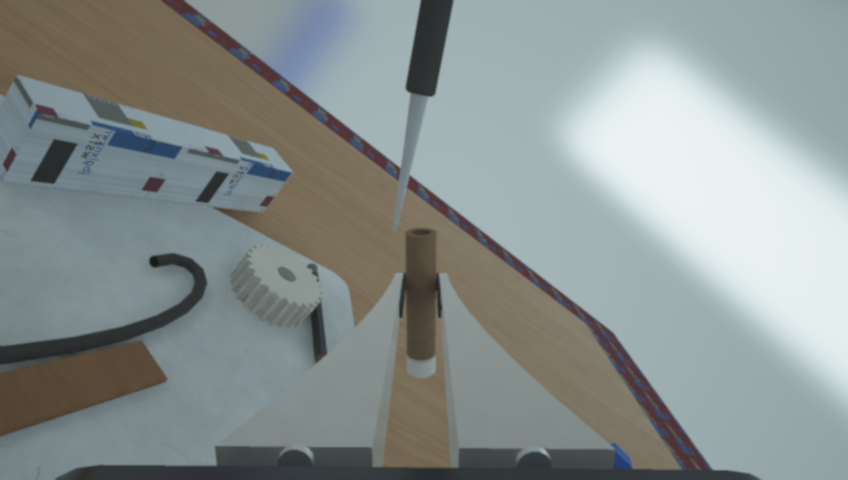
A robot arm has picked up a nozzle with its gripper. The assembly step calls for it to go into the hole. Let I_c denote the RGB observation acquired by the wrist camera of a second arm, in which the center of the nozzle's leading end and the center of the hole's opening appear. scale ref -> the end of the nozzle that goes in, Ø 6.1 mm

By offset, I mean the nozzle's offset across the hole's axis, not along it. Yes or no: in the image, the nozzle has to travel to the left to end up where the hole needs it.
No
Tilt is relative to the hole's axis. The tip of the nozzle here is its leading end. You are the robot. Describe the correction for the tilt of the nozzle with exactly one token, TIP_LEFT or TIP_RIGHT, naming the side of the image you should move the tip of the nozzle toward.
TIP_RIGHT
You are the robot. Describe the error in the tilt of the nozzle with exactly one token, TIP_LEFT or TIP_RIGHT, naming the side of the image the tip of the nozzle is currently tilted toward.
TIP_LEFT
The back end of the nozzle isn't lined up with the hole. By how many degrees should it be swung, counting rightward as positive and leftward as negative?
-11°
